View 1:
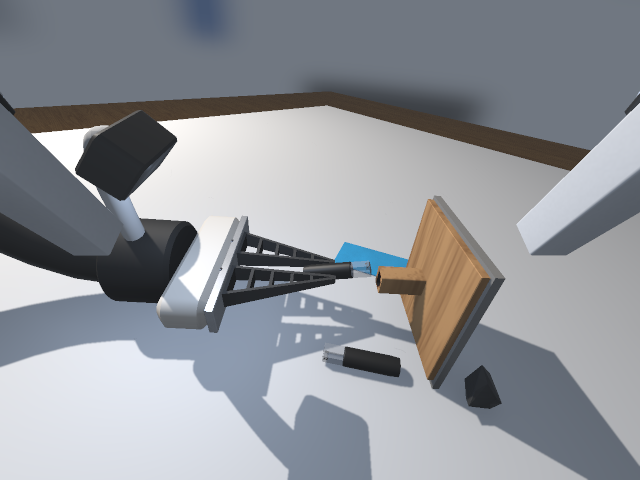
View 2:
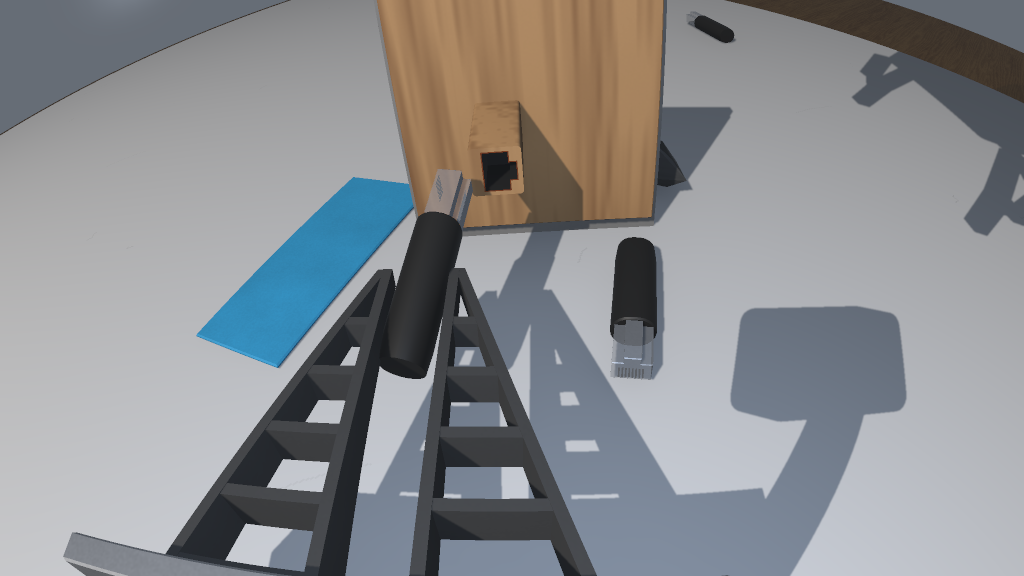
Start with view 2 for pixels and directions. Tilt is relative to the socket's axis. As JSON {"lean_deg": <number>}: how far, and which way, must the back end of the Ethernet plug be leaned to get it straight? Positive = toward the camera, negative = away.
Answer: {"lean_deg": 21}
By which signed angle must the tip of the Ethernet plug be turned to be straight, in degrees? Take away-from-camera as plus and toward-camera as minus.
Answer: +21°
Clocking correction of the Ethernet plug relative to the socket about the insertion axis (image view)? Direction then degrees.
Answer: CCW 3 deg
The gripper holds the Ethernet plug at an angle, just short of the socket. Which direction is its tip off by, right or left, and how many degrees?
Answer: Right, 7 degrees
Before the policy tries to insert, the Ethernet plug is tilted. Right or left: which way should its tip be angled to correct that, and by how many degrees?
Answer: Left, 7 degrees
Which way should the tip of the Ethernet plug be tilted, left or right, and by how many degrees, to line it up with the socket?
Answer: Left, 7 degrees
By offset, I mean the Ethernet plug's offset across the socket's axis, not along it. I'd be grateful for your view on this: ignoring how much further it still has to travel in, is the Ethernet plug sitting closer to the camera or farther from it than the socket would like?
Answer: farther
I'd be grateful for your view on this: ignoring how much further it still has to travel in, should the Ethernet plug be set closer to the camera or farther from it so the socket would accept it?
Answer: closer
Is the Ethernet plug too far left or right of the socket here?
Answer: left
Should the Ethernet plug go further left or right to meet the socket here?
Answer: right
